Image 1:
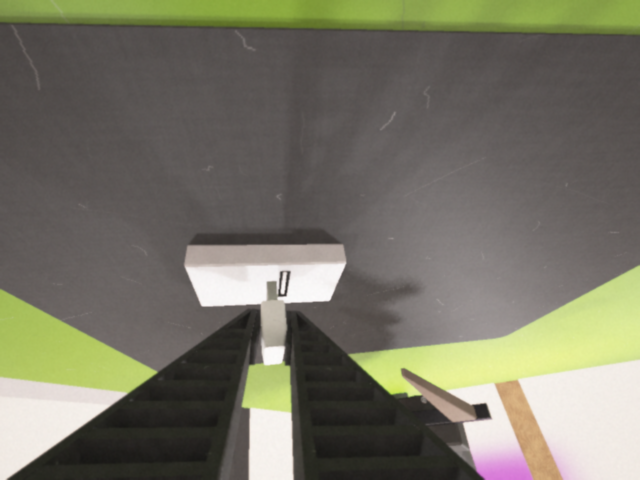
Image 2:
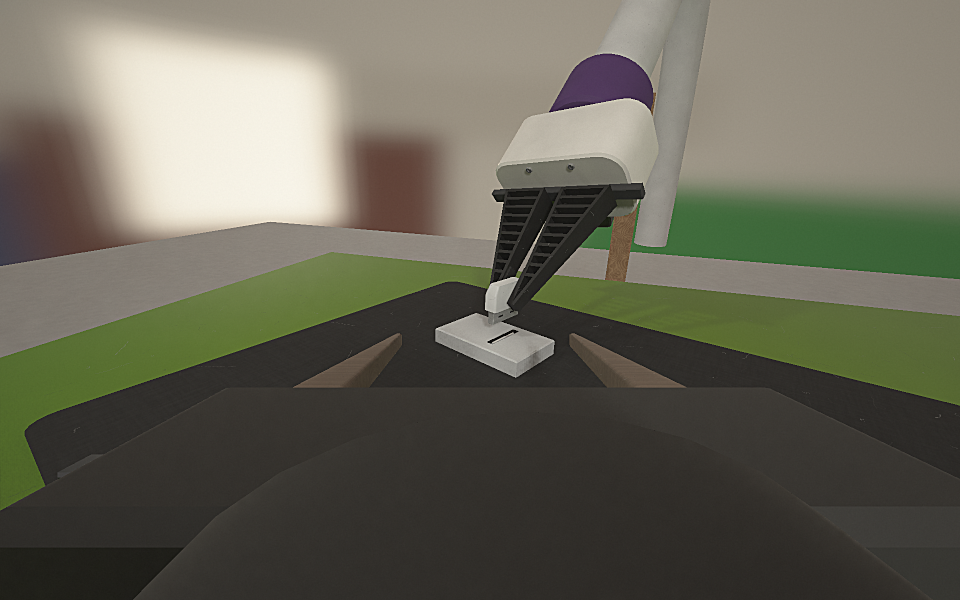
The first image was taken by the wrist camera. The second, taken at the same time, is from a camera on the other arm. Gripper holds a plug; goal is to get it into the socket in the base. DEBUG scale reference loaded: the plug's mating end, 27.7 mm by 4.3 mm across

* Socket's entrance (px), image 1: (283, 285)
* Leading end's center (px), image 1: (270, 295)
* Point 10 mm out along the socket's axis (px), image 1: (284, 304)
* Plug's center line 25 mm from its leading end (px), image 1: (273, 352)
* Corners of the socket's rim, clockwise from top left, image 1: (279, 270), (291, 270), (287, 297), (277, 297)
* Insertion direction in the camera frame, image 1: [-0.11, -0.82, 0.56]
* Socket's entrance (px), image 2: (503, 336)
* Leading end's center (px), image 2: (503, 318)
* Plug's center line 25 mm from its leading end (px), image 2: (506, 283)
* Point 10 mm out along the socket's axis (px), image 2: (504, 322)
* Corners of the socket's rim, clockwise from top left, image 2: (486, 342), (513, 329), (519, 331), (492, 344)
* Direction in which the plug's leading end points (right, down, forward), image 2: [-0.05, 0.94, 0.34]
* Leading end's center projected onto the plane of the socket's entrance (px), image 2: (502, 330)
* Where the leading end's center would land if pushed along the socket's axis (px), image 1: (270, 277)
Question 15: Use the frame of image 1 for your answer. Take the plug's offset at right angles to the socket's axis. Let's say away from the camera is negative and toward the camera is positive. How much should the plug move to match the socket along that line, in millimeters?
-8.1 mm
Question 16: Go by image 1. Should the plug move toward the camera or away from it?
away
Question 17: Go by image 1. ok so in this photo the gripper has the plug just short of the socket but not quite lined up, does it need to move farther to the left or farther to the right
farther to the right
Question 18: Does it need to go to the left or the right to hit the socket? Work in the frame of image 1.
right
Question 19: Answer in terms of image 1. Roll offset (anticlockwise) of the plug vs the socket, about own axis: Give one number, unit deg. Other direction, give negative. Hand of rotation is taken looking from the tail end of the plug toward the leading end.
0
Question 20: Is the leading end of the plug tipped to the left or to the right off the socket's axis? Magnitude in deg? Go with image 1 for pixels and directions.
Left, 1°
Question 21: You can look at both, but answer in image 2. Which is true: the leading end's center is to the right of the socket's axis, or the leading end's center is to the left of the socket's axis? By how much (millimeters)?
Left, 0.6 mm
